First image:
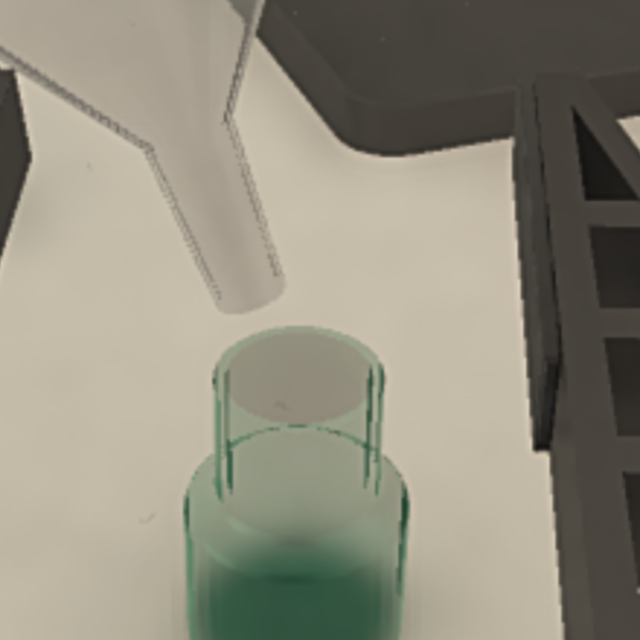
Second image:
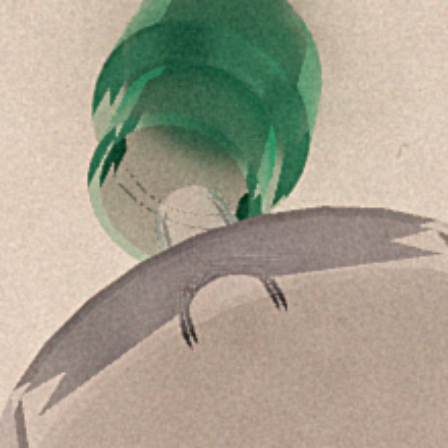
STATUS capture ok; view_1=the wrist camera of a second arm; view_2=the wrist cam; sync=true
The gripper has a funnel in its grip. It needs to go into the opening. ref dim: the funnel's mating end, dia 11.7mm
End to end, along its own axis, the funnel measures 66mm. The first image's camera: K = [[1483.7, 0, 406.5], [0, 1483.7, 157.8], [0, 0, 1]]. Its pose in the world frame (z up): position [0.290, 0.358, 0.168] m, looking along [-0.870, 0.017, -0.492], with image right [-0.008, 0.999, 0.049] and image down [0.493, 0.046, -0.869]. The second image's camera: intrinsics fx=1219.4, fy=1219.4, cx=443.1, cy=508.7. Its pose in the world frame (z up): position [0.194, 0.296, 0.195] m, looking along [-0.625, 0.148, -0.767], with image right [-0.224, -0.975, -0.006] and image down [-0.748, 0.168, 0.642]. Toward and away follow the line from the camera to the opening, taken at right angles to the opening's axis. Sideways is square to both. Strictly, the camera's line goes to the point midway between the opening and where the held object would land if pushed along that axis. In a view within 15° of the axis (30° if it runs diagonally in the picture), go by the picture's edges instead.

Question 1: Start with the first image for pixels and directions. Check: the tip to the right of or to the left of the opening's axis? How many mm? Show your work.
Tip at [251, 293], opening at [299, 376]
Gap along the axis ≈ 14.8 mm
Pushed straight in, it lands at [251, 386]
Its miss has a component of 47.8 px to the left
Scale that way ≈ 7.56 px/mm
Offset = 47.8 / 7.56 = 6.3 mm
=> 6.3 mm left
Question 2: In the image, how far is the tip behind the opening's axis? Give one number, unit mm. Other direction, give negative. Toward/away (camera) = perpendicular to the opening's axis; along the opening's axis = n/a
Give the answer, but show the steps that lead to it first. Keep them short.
The first image: tip at [251, 293], opening at [299, 376]
The second image: tip at [194, 222], opening at [175, 196]
Let g be the gap along the axis, d the offset away from the first image's camera, and s the offset to the right in the first image
s ≈ -6.3 mm
In the first image it looks 10.4 mm out along the axis: 0.79 g + 0.62 d + 0.01 s = 10.4
In the second image it looks 3.1 mm across the axis (right is positive): 0.7 d - 0.71 s = 3.1
Solving: g = 14.8 mm, d = -2.0 mm
=> -2.0
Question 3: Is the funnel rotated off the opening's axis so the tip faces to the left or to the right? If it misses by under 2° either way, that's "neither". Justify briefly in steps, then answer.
Tip at [251, 293]
30 mm back along its center line: [168, 84]
If it were straight, that would be at [250, 82]
The difference has a component of 83.2 px to the left
At about 8.55 px/mm, that's 83.2 / 8.55 = 9.7 mm
Its tail end leans asin(9.7 / 30) = 19° that way, so its tip points to the right
=> Right
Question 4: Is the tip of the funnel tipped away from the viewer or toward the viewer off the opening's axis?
Toward
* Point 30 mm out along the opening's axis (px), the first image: [302, 183]
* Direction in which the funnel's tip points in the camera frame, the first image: [0.28, 0.87, 0.41]
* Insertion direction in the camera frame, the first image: [-0.05, 0.87, 0.49]
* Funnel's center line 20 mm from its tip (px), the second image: [227, 300]
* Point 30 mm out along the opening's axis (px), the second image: [129, 314]
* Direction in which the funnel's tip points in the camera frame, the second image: [-0.33, -0.60, 0.73]
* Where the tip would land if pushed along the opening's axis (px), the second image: [212, 169]
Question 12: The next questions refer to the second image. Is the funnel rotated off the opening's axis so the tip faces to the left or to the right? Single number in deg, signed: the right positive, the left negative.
-18
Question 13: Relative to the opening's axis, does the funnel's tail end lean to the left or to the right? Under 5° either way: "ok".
Right
